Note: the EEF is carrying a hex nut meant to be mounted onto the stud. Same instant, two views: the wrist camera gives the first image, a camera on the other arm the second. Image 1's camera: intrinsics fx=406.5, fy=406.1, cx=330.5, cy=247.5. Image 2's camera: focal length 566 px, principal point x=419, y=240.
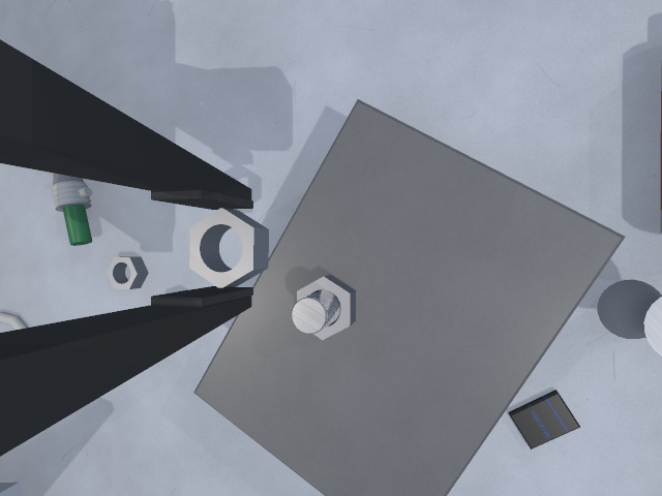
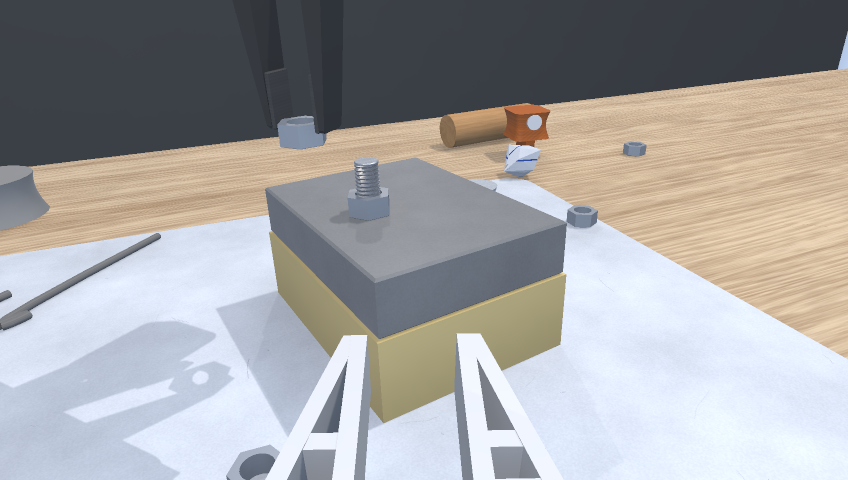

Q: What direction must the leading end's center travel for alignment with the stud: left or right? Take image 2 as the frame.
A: right
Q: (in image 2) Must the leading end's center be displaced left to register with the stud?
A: no
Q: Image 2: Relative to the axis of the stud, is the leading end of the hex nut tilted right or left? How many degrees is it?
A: 0°
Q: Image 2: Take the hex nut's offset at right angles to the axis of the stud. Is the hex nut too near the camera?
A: Yes
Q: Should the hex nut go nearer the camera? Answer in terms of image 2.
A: No
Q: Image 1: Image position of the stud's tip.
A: x=308, y=315
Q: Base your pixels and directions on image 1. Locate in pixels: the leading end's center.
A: x=238, y=248
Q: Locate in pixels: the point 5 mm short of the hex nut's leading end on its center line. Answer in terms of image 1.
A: x=228, y=248
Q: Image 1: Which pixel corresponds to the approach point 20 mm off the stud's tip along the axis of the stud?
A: x=278, y=331
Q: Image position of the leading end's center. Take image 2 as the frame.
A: x=304, y=143
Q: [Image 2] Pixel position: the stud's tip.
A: x=366, y=160
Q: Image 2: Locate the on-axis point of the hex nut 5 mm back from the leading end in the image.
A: x=302, y=130
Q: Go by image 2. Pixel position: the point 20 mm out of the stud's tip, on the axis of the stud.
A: x=362, y=109
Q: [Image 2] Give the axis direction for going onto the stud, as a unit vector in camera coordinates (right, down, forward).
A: [0.03, 0.91, 0.41]
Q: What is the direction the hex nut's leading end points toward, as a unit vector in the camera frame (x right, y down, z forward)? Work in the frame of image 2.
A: [0.03, 0.91, 0.41]
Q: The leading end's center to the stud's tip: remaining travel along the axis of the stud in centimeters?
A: 0.9 cm
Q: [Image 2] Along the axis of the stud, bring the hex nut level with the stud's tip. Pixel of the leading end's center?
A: x=306, y=166
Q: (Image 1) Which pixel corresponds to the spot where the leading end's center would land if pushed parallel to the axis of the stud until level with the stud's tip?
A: x=254, y=248
